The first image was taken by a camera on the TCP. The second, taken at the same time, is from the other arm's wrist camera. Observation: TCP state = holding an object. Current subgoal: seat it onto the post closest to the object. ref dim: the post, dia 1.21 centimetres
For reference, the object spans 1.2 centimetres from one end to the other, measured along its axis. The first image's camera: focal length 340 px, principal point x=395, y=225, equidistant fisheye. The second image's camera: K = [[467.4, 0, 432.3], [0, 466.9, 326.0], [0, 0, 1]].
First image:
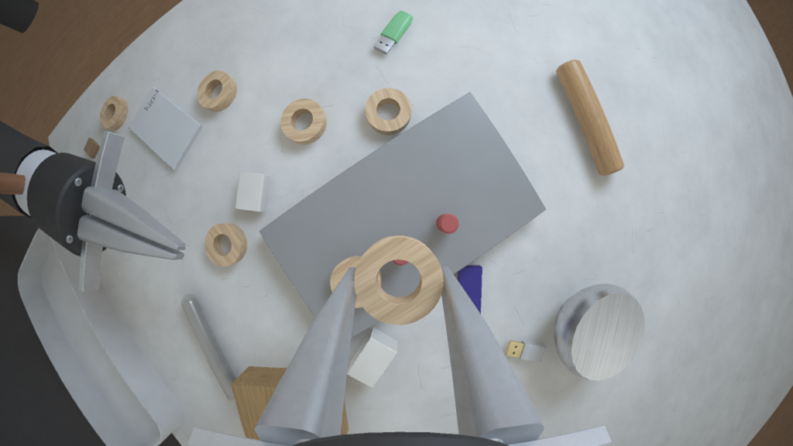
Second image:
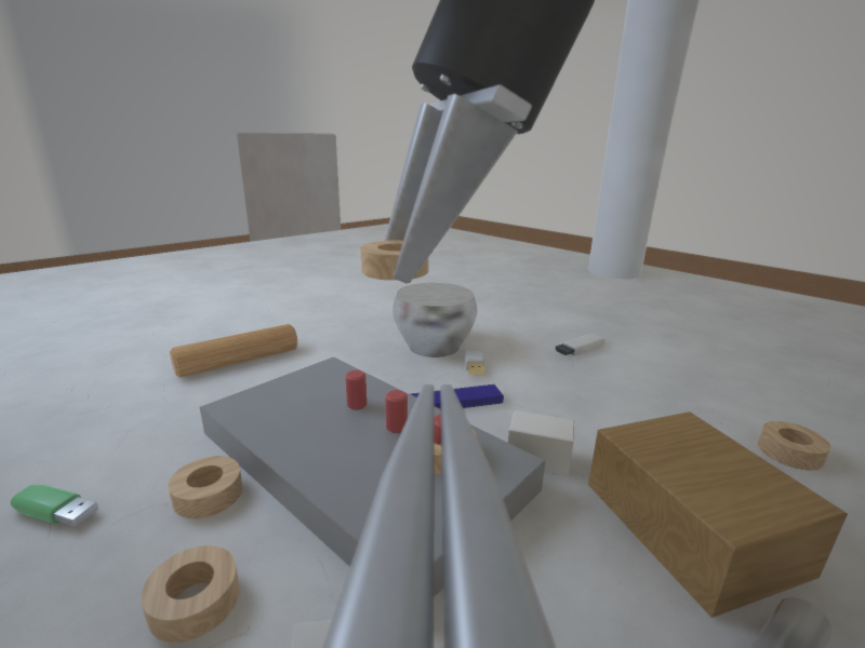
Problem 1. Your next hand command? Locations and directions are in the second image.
It's lined up and straight, so push it straight on.
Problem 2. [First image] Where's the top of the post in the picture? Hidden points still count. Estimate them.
x=400, y=255
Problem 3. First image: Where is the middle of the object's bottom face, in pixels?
x=398, y=276
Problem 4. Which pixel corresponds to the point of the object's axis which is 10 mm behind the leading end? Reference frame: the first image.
x=398, y=281
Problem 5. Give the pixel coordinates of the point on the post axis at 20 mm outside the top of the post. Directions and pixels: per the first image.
x=401, y=260
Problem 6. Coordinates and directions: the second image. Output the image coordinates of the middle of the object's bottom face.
x=395, y=271
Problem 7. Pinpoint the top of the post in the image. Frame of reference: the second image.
x=396, y=394
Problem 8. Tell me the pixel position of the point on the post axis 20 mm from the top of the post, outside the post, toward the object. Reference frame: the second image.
x=396, y=361
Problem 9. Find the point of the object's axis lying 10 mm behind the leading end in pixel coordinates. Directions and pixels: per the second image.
x=394, y=251
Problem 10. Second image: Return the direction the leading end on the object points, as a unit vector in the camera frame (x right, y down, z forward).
[-0.02, 0.93, 0.37]
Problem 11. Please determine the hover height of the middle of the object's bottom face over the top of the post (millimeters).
69.4 mm
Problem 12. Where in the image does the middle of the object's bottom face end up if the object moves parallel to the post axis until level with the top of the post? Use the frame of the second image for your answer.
x=396, y=395
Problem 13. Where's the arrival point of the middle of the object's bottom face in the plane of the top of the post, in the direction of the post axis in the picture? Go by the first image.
x=398, y=255
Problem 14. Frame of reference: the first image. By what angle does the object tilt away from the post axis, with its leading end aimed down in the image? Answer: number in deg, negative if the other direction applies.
0
